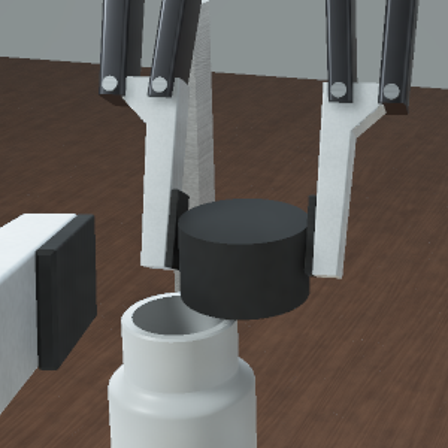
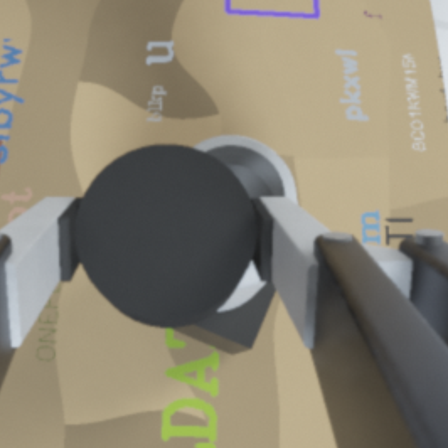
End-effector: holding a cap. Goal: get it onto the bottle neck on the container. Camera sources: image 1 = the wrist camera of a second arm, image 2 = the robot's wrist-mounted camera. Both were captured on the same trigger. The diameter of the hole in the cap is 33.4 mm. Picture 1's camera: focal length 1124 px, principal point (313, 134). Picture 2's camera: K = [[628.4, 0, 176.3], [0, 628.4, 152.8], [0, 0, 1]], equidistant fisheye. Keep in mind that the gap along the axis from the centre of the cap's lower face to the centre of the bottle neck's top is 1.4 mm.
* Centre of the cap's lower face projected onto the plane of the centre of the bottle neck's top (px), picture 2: (168, 251)
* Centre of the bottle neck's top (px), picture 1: (179, 314)
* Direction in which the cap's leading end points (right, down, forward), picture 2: [0.01, 0.34, 0.94]
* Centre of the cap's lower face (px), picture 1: (245, 292)
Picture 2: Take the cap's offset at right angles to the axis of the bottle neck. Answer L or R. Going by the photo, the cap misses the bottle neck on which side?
L
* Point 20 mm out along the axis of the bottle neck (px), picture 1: (176, 248)
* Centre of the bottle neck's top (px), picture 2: (232, 195)
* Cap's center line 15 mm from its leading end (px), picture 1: (244, 244)
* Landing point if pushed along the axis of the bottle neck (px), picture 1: (245, 297)
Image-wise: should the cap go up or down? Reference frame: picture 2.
Up
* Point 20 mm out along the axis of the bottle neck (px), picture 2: (240, 169)
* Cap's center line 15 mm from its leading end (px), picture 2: (166, 237)
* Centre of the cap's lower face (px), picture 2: (167, 250)
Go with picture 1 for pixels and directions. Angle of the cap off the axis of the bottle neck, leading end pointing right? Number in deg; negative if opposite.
0
